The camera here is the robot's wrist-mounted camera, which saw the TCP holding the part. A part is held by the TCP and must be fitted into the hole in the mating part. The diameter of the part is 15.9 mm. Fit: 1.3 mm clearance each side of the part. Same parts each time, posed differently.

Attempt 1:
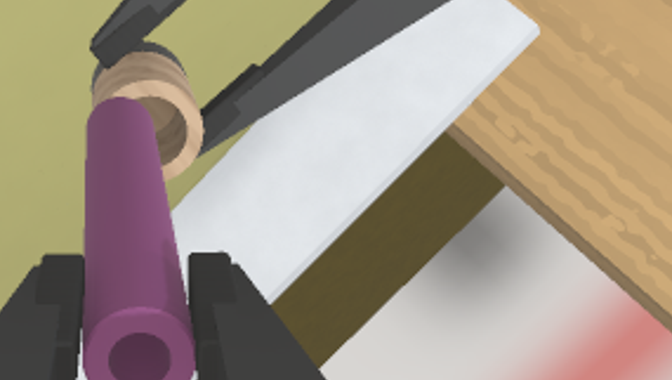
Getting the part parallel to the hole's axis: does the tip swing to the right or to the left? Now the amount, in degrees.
Left, 0.9 deg

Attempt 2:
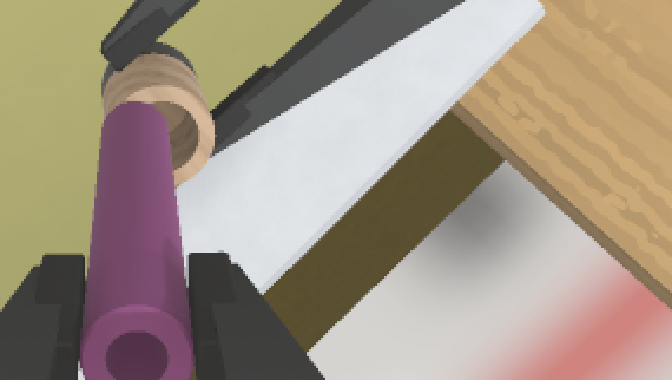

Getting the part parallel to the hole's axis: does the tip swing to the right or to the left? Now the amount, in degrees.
Left, 2.4 deg

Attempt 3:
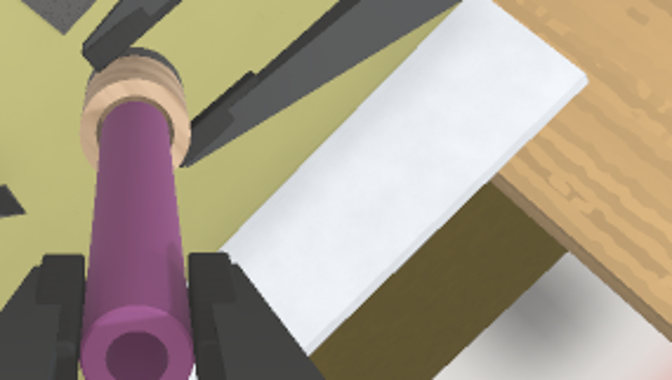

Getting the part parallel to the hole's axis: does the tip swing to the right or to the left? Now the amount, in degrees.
0.0 deg

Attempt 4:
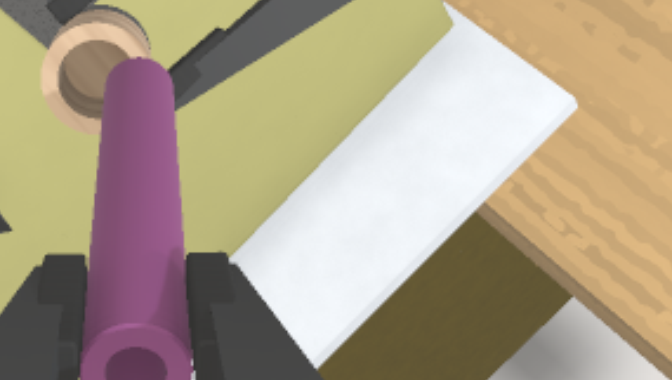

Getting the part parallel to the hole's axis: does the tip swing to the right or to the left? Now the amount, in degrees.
Left, 0.6 deg

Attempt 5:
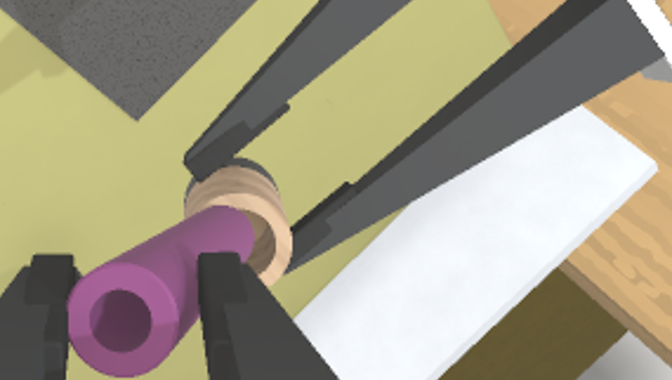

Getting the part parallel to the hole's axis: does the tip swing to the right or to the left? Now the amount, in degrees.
Left, 7.2 deg

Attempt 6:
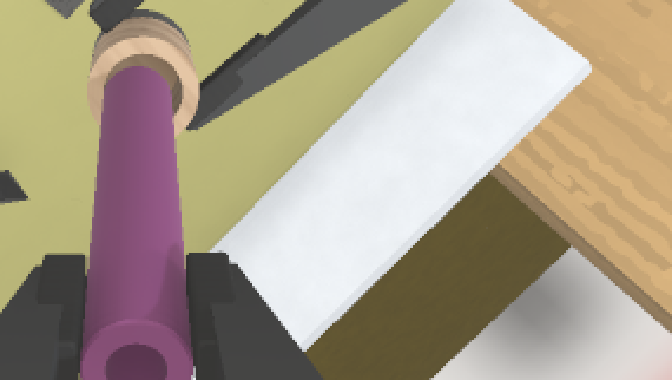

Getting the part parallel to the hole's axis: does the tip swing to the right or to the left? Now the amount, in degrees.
Left, 0.4 deg

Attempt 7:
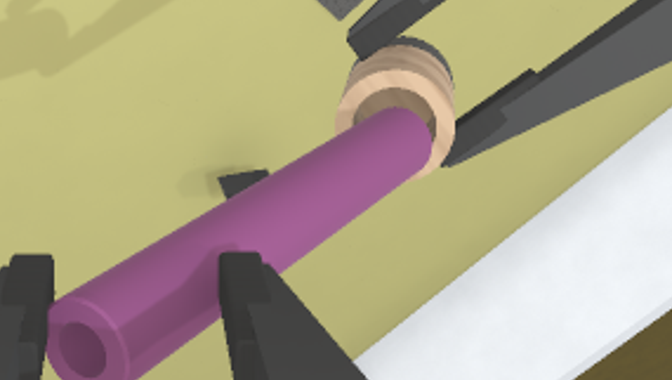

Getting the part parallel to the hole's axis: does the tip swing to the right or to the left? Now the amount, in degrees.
Left, 20.8 deg
